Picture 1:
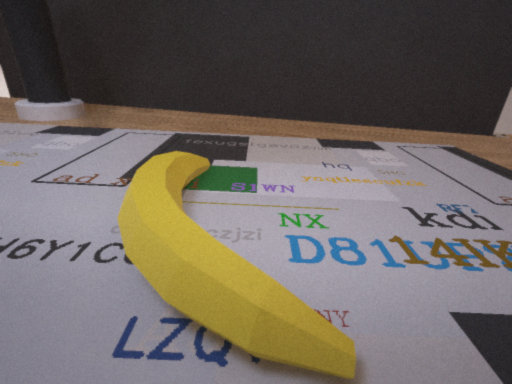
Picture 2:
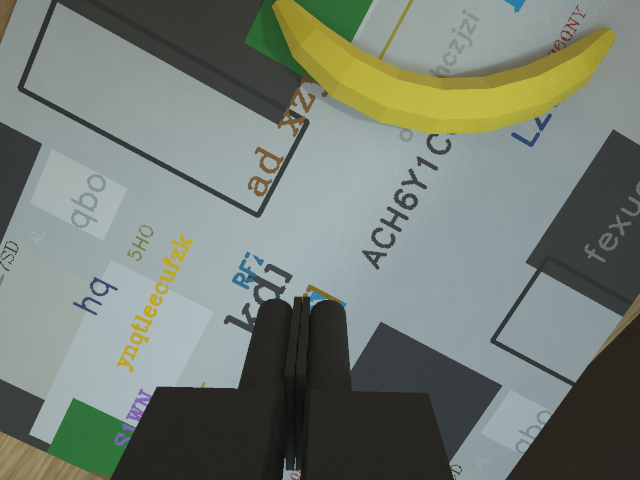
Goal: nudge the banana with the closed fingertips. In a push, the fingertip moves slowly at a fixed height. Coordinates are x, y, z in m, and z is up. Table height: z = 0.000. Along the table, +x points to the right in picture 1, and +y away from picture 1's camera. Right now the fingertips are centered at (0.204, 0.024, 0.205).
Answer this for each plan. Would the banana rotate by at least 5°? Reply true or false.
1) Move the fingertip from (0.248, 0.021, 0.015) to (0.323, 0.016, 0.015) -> true
